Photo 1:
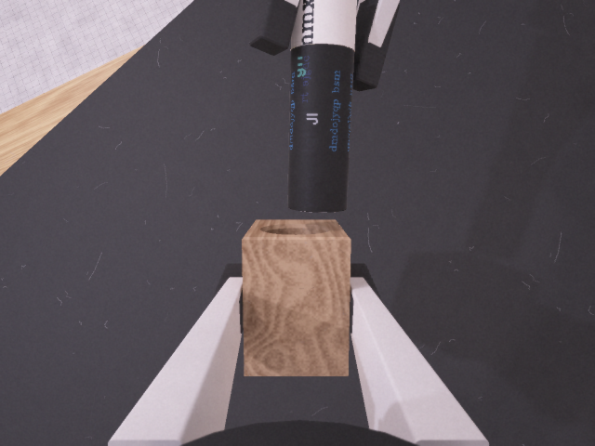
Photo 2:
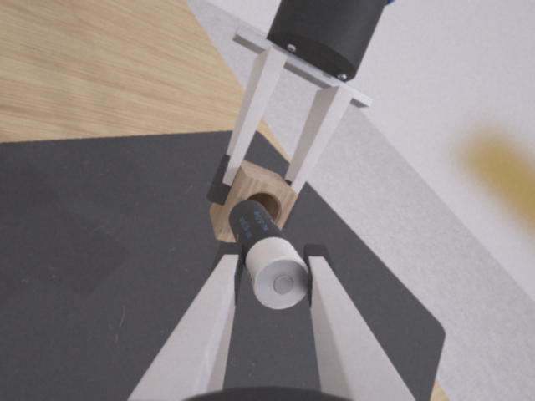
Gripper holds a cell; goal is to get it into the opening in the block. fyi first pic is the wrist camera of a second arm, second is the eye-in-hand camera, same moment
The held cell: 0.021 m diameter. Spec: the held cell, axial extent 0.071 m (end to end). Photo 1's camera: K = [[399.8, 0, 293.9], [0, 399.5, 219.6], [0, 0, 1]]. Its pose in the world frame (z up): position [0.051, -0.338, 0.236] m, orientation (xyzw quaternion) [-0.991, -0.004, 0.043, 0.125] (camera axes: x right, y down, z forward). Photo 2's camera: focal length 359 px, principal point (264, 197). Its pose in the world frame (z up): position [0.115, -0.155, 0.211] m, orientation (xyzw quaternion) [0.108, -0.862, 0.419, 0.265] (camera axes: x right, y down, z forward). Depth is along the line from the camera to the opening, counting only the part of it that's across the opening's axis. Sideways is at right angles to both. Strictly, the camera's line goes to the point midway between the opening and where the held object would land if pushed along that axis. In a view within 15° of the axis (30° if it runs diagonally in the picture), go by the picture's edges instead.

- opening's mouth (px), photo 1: (295, 228)
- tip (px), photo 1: (316, 208)
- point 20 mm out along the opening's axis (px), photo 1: (295, 170)
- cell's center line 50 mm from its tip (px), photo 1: (322, 59)
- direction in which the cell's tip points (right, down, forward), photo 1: [-0.03, 0.98, 0.17]
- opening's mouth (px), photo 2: (260, 211)
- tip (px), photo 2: (247, 218)
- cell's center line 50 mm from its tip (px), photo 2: (269, 259)
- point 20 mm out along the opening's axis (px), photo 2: (269, 226)
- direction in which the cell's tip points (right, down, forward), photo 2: [-0.22, -0.28, 0.93]
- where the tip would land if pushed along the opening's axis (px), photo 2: (245, 213)
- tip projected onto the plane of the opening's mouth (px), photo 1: (316, 227)
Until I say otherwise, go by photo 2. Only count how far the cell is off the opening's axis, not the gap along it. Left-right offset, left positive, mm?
7.8 mm
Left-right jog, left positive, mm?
-7.8 mm
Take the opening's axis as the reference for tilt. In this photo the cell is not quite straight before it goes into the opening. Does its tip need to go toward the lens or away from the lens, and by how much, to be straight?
Toward the lens, 3°
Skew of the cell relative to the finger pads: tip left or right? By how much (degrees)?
left, 14 degrees
